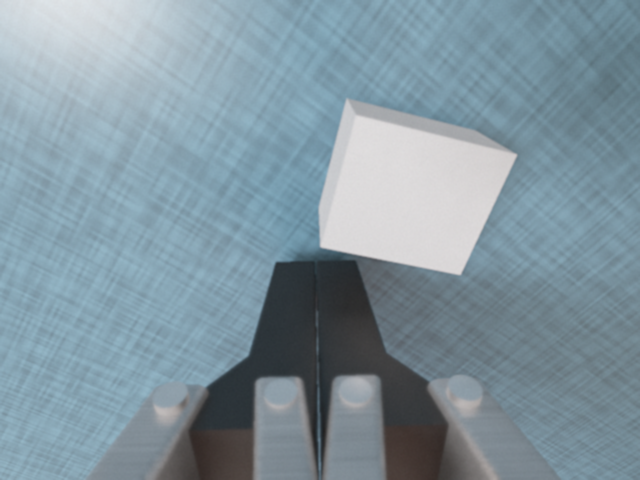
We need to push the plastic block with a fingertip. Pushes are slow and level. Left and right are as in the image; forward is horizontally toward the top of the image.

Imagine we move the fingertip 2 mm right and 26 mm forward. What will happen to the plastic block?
It slides, and turns clockwise by about 35° (seen from above).
